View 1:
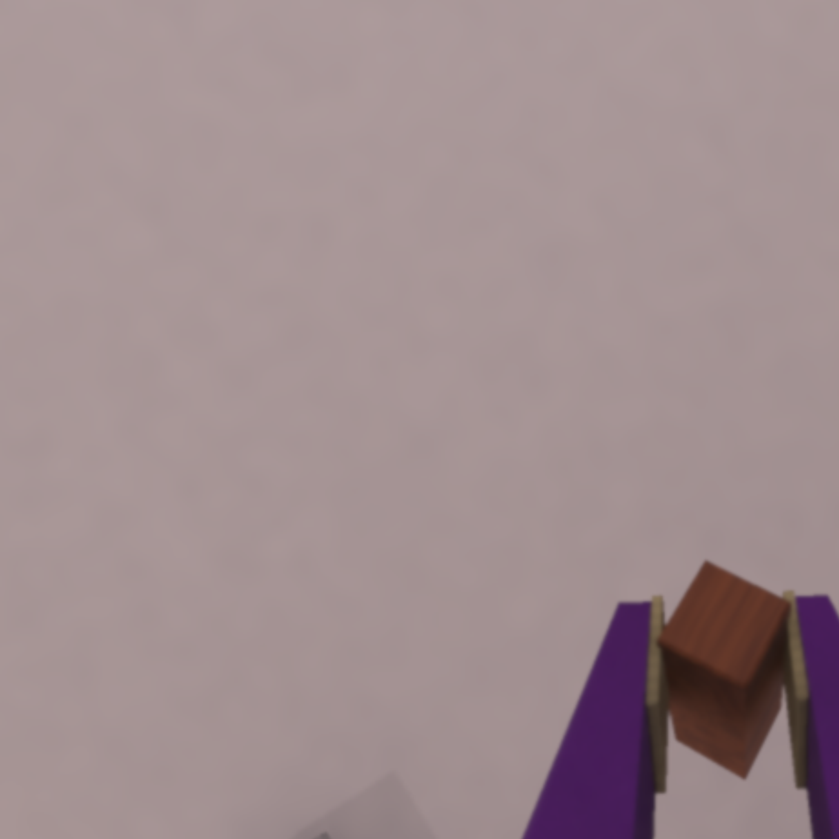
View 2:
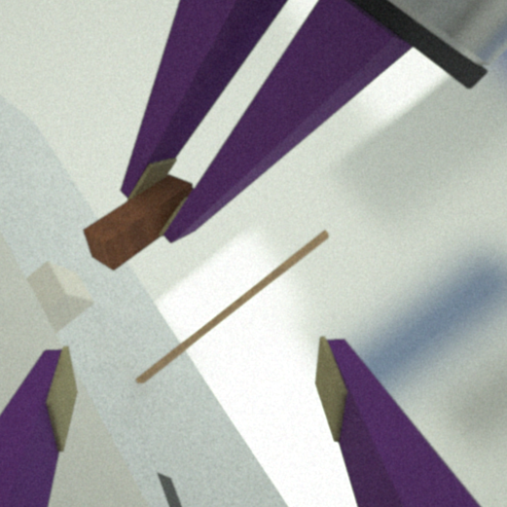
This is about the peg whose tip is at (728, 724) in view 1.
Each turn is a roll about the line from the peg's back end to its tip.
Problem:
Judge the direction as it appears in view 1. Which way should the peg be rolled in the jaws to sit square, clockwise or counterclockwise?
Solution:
Counterclockwise
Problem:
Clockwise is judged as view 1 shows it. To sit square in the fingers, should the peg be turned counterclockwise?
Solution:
Yes
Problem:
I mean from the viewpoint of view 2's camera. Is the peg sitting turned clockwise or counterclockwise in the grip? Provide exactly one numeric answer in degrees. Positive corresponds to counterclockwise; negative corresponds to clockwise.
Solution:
31
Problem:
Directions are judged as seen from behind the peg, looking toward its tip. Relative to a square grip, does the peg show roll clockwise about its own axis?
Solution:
Yes
